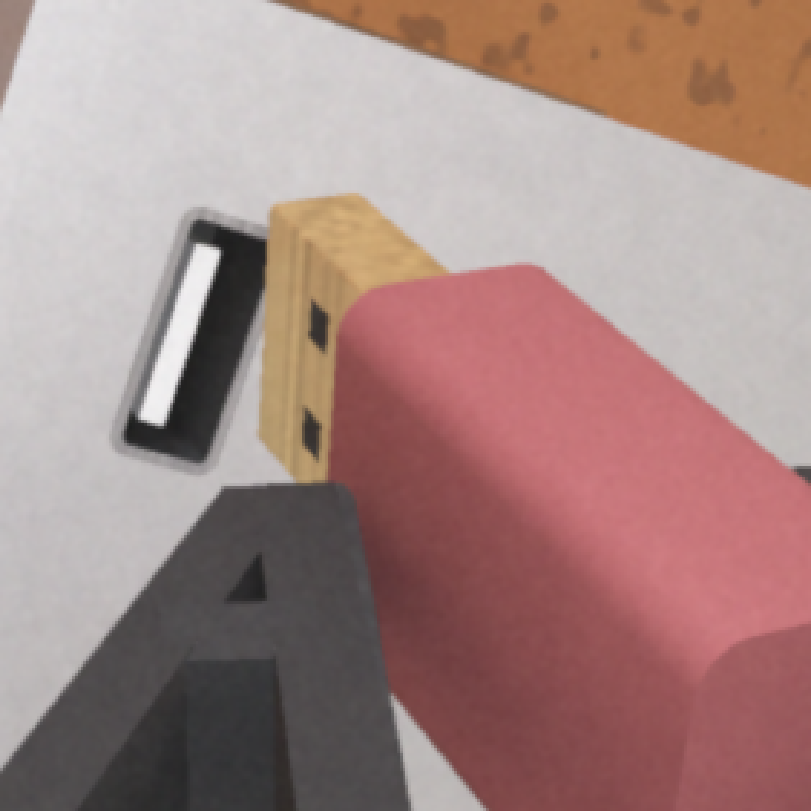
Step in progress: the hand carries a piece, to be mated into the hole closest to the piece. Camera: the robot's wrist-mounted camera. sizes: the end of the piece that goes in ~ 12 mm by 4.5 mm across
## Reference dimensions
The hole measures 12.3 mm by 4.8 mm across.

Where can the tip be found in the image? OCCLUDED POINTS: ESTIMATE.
(306,316)

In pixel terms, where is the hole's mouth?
(199,342)

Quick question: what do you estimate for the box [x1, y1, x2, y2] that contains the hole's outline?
[119, 216, 279, 466]

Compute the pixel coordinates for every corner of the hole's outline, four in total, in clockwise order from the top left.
(193,216), (279,243), (204,466), (119,442)

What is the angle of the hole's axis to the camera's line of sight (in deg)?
18°

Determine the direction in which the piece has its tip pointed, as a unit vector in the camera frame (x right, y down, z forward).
[-0.40, -0.47, 0.79]

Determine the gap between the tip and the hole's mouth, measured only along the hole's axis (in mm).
14.5 mm

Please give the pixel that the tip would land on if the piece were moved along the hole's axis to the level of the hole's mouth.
(227,264)

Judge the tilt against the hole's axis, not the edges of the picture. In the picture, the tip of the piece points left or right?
left

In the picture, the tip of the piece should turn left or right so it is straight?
right

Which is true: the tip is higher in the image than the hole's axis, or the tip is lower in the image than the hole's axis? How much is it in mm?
Higher, 4.0 mm

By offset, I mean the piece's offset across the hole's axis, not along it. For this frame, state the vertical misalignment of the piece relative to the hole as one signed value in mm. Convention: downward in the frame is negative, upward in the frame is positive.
+4.0 mm

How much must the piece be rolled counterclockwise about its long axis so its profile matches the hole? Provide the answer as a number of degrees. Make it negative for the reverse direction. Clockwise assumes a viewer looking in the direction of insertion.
-22

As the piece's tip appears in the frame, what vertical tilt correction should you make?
Tip tilted down

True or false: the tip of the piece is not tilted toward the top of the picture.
False
